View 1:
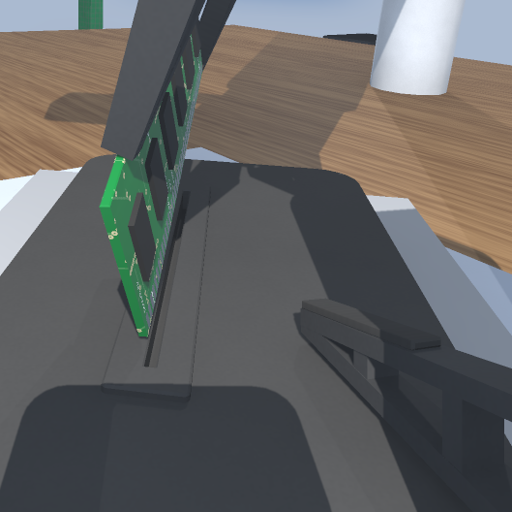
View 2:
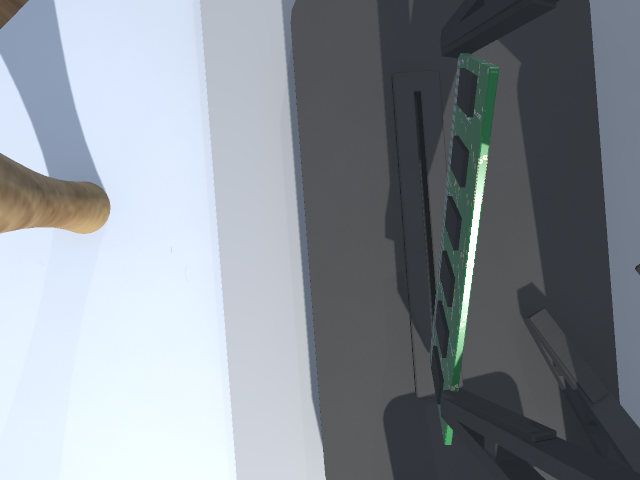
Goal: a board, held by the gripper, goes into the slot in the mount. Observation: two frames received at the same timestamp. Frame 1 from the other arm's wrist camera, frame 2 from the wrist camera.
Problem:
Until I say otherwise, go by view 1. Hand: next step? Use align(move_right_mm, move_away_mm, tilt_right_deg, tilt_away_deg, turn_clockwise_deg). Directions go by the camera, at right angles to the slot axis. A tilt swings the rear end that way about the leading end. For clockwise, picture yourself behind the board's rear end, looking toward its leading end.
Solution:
align(-0.1, -2.0, 10, 24, -4)
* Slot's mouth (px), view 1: x=173, y=253
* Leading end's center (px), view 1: x=178, y=173
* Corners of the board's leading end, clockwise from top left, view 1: x=196, y=73, x=202, y=73, x=150, y=327, x=141, y=327
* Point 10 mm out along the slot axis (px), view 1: x=175, y=213
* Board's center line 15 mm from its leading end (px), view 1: x=168, y=120
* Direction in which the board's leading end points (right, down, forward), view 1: [0.16, 0.75, 0.65]
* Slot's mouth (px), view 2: x=428, y=234
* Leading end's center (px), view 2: x=445, y=225
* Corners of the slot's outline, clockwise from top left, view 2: x=414, y=97, x=421, y=96, x=442, y=371, x=435, y=371
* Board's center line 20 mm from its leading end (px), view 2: x=457, y=260
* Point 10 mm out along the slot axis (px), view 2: x=437, y=233
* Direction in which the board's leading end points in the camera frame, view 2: [0.09, -0.41, 0.91]
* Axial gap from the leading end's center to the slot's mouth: 19 mm
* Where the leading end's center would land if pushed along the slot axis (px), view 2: x=427, y=227
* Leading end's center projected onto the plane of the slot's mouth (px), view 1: x=174, y=249

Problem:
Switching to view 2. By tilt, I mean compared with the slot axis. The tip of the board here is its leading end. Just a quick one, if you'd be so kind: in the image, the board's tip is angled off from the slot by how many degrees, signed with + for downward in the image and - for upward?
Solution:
-24°

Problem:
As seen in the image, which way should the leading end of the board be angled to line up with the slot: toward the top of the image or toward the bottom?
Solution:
bottom
